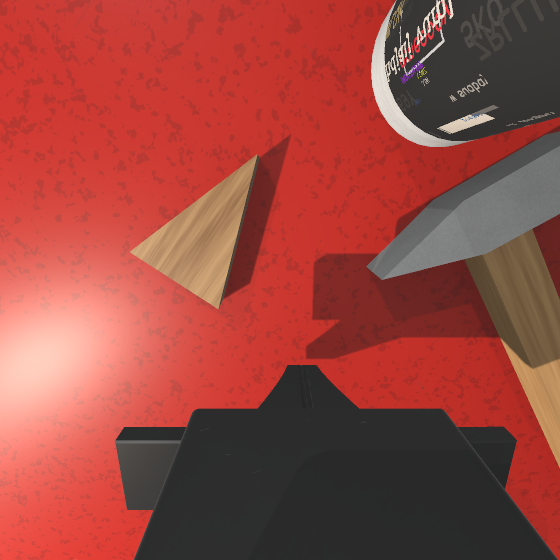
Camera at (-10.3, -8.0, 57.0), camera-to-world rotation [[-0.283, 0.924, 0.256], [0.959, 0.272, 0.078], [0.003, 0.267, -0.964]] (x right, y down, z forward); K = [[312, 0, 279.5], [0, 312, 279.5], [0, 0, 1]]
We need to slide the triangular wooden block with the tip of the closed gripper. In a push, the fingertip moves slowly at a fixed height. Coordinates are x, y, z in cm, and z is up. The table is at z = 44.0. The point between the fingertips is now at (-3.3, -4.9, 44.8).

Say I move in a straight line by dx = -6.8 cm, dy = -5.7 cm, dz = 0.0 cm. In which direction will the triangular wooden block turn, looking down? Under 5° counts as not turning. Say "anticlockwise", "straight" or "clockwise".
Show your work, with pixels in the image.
The push goes from (301, 370) to (210, 175).
In the image, it goes mostly up.
The center of mass is at (204, 239).
The push's line passes right of the center of mass.
Pushing up, right of the center of mass, turns it counterclockwise.
Answer: anticlockwise
